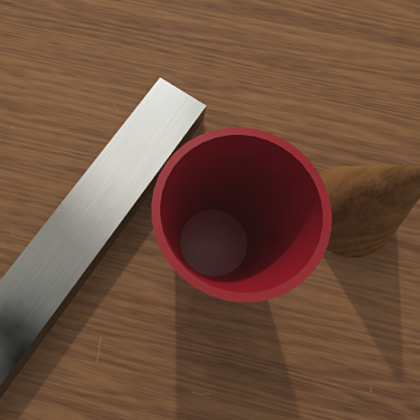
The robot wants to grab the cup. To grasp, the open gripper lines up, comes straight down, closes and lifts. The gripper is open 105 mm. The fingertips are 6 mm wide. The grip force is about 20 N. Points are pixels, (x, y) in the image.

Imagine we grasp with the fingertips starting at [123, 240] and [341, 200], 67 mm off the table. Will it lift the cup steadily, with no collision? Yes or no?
Yes
